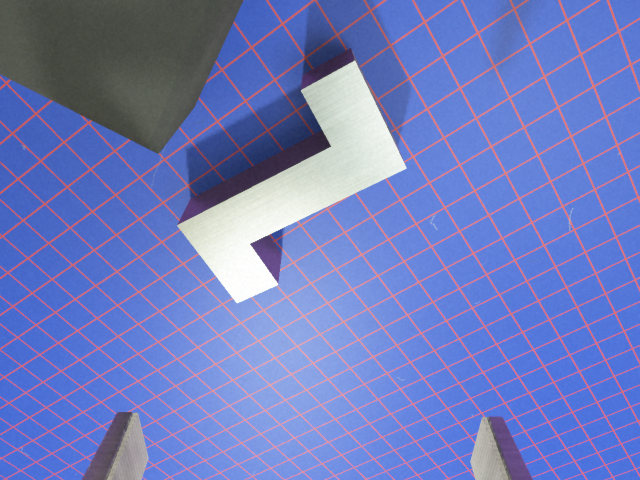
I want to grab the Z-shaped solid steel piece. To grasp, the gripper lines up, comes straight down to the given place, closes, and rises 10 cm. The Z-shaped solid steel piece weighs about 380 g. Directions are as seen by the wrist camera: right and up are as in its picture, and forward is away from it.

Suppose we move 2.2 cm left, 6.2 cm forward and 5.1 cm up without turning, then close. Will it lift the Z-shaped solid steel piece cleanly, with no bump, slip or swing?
Yes

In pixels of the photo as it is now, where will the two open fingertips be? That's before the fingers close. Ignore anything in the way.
(142, 242) and (370, 246)
